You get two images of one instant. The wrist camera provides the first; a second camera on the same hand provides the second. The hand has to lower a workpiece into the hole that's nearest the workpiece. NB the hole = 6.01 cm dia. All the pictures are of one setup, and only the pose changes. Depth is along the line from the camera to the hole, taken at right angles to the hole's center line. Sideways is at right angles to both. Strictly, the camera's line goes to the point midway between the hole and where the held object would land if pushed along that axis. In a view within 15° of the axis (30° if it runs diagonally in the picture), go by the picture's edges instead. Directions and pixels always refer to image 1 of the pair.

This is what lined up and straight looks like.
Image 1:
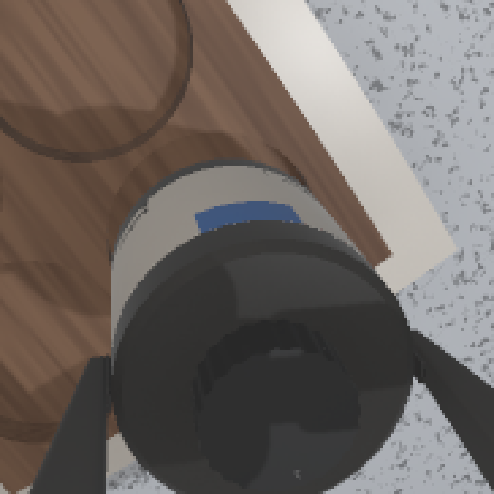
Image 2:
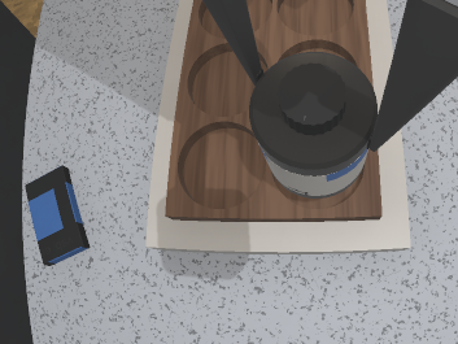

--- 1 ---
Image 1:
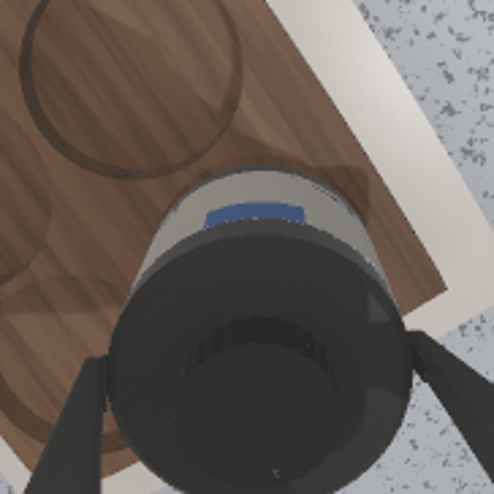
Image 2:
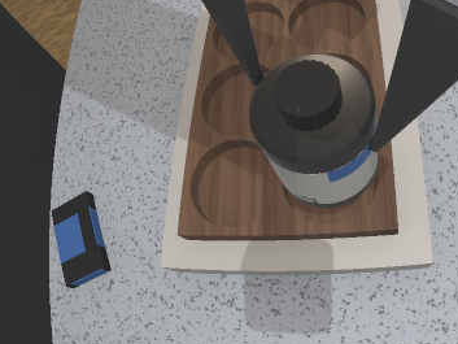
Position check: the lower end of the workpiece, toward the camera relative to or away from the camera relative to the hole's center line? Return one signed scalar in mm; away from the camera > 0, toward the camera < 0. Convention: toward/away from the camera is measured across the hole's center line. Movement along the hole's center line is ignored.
-3
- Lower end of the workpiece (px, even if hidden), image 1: [261, 274]
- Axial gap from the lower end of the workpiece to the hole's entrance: 18 mm

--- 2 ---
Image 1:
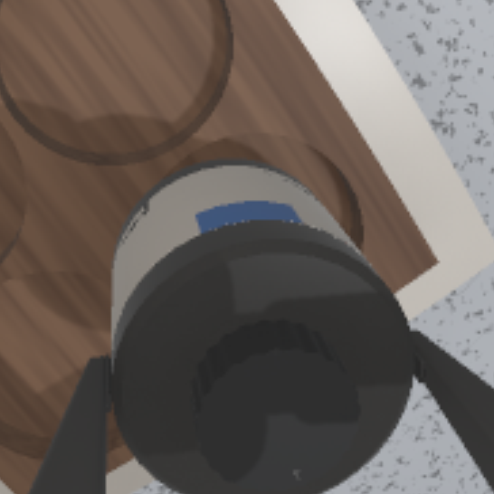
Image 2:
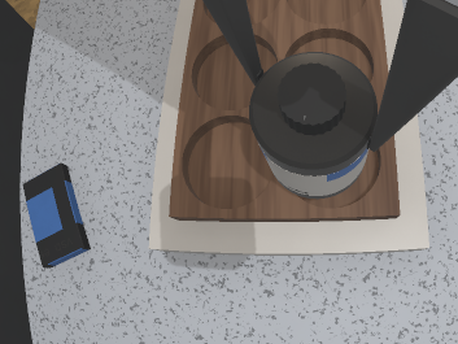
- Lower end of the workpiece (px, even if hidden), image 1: [226, 267]
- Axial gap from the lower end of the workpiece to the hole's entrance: 8 mm

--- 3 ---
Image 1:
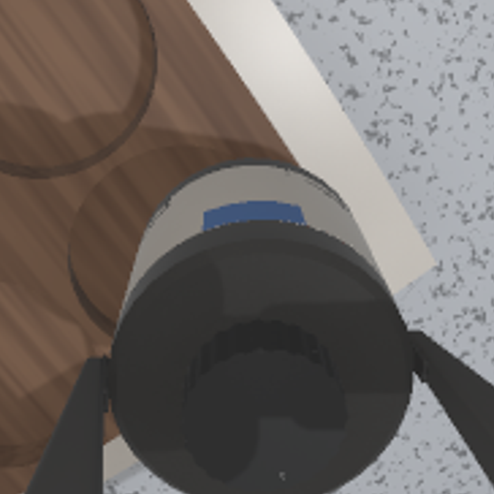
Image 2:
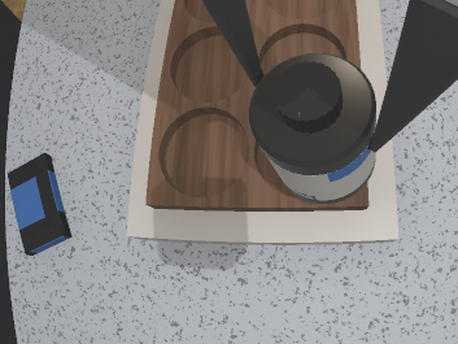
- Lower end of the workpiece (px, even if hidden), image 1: [251, 266]
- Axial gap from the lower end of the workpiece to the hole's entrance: 13 mm
